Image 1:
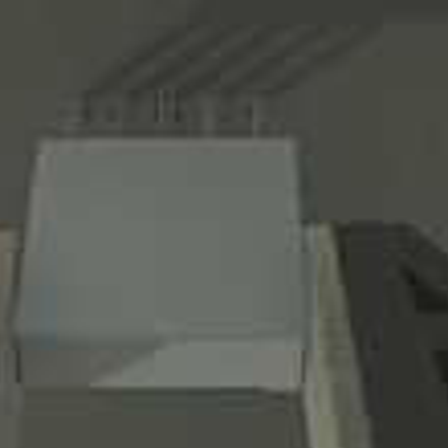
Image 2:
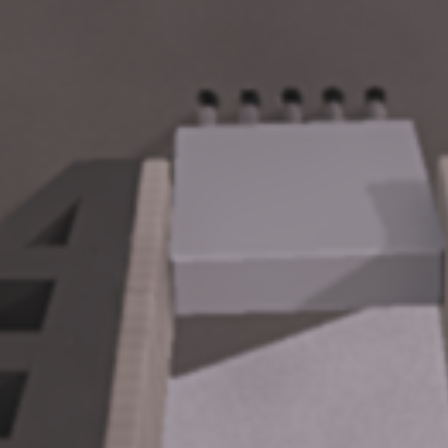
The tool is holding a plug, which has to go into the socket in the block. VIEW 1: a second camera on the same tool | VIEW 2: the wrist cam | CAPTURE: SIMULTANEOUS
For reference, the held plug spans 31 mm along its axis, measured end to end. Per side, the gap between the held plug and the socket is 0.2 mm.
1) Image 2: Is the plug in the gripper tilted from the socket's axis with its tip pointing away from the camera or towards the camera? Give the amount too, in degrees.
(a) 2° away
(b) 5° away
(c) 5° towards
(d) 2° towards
b

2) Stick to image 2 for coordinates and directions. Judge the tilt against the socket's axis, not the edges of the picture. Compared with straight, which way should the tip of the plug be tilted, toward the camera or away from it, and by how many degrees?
Toward the camera, 5°

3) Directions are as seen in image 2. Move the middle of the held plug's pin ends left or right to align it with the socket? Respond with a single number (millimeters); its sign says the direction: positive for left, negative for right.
0.0

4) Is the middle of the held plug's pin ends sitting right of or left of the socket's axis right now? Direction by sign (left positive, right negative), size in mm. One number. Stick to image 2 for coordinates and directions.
0.0
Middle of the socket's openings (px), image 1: (169, 113)
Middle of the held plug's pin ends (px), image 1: (168, 105)
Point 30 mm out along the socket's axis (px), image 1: (174, 331)
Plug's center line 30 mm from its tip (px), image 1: (160, 357)
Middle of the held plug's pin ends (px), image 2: (291, 111)
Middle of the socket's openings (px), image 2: (290, 99)
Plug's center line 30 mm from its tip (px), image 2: (308, 278)
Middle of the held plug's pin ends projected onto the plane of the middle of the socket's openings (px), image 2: (291, 109)
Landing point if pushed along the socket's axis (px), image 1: (168, 103)
